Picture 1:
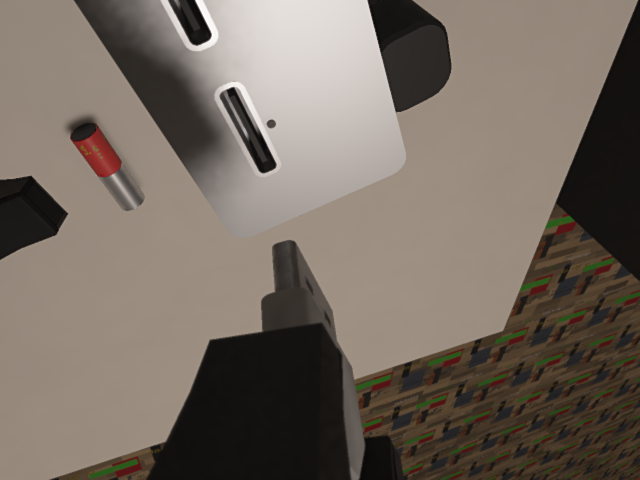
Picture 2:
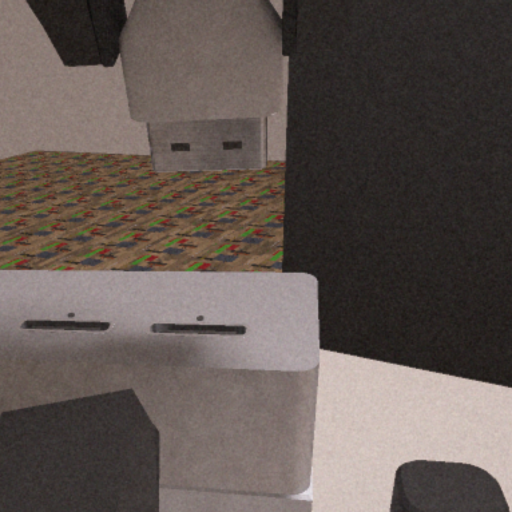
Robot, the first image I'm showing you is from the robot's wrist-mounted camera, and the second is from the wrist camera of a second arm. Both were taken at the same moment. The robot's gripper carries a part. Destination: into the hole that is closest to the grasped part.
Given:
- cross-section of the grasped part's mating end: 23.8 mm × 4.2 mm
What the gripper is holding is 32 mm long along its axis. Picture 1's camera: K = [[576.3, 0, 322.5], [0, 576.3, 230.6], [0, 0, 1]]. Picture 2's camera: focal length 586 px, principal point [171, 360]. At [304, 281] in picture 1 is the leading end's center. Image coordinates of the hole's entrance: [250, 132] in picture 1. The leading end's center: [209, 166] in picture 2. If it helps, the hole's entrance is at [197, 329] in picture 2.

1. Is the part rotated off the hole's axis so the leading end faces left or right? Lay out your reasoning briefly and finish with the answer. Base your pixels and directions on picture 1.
Leading end at [304, 281]
10 mm back along its center line: [310, 329]
If it were straight, that would be at [320, 326]
The difference has a component of 10.8 px left
At about 6.1 px/mm, that's 10.8 / 6.1 = 1.8 mm
Its back end leans asin(1.8 / 10) = 10° that way, so its leading end points right
Answer: right
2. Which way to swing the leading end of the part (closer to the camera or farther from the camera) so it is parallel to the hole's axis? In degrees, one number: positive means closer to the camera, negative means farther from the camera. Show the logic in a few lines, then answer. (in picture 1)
Leading end at [304, 281]
10 mm back along its center line: [310, 329]
If it were straight, that would be at [320, 326]
The difference has a component of 0.6 px farther from the camera
At about 3.43 px/mm, that's 0.6 / 3.43 = 0.2 mm
Its back end leans asin(0.2 / 10) = 1° that way, so its leading end points closer to the camera
Answer: -1
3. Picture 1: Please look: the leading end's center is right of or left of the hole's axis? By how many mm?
0.5 mm right
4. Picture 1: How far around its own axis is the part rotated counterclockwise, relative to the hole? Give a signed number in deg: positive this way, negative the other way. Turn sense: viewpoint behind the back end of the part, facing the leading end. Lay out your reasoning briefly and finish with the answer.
Across its leading end, its midline runs from [293, 284] to [315, 278]
Matched to the hole, that would run from [293, 284] to [315, 278]
So it's rolled about 0°
Answer: 0
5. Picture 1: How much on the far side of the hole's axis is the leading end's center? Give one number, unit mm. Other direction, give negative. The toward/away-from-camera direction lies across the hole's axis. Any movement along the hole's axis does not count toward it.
4.7
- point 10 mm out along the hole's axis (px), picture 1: [259, 160]
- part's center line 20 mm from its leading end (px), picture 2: [201, 64]
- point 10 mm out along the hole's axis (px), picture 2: [195, 293]
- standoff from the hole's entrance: 40.0 mm
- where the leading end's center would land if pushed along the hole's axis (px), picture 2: [216, 329]
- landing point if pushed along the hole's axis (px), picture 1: [258, 148]
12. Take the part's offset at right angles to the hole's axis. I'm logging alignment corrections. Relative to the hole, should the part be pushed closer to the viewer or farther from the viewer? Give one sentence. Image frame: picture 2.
It should be pushed farther from the viewer.
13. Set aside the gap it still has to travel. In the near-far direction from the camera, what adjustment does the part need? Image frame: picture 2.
Move it farther from the camera.
